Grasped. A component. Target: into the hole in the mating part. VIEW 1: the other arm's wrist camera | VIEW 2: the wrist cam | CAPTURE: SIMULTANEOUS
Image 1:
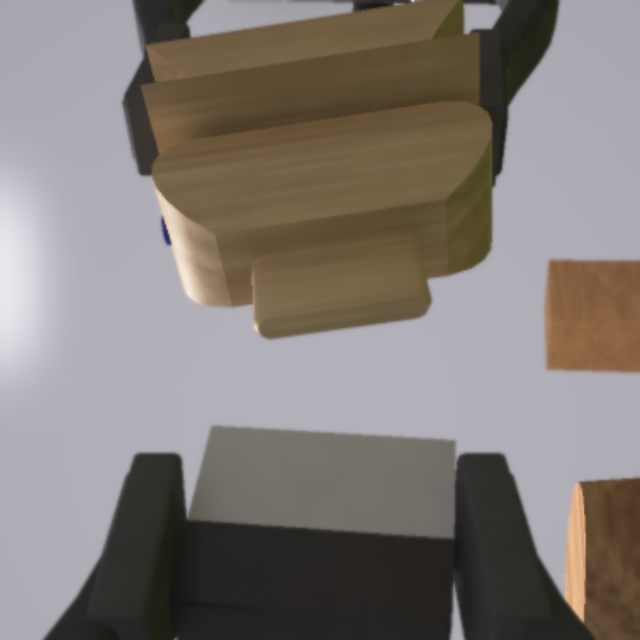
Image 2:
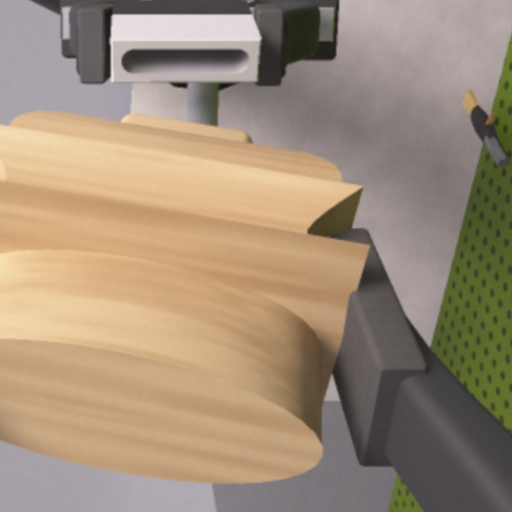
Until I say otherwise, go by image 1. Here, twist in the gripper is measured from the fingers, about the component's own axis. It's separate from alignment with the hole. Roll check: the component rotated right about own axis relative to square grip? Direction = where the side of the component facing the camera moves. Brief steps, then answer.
Across its tip, its midline runs from [260, 330] to [426, 306]
Square in the fingers, that would run from [259, 324] to [426, 313]
So it's rolled about 6° left
So: no
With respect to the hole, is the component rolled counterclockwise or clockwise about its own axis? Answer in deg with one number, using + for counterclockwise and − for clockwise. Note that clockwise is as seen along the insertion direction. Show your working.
Across its tip, its midline runs from [260, 330] to [426, 306]
Matched to the hole, that would run from [259, 324] to [426, 313]
So it's rolled about 6° clockwise
So: -6
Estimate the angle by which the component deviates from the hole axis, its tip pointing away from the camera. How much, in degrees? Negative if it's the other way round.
-1
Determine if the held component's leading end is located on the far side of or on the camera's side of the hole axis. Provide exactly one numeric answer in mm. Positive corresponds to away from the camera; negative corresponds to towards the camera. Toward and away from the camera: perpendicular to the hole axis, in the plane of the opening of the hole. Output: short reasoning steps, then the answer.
Image 1: tip at [343, 318], hole at [333, 456]
Image 2: tip at [187, 130], hole at [185, 61]
Let g be the gap along the axis, d the offset away from image 1's camera, and s the offset to the right in image 1
s ≈ -1.4 mm
In image 1 it looks 20.6 mm out along the axis: 0.75 g - 0.67 d = 20.6
In image 2 it looks 14.0 mm out along the axis: 0.37 g - 0.93 d + 0.04 s = 14.0
Solving: g = 21.7 mm, d = -6.5 mm
So: -6.5
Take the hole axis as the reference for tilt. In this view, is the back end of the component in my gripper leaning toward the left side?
Yes
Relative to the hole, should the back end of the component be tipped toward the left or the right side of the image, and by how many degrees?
Toward the right side, 10 degrees
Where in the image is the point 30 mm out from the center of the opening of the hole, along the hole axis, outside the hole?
[352, 318]
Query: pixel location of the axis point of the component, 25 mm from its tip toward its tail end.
[330, 222]
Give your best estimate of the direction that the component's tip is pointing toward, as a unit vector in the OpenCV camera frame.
[0.07, 0.72, -0.69]
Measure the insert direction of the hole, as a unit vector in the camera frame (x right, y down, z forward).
[-0.11, 0.72, -0.69]
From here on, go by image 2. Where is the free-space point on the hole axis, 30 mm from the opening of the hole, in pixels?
[193, 118]
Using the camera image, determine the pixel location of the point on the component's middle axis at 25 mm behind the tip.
[170, 191]
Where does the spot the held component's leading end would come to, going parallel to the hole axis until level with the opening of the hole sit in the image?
[181, 88]
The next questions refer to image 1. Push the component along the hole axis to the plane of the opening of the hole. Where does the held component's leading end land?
[327, 423]
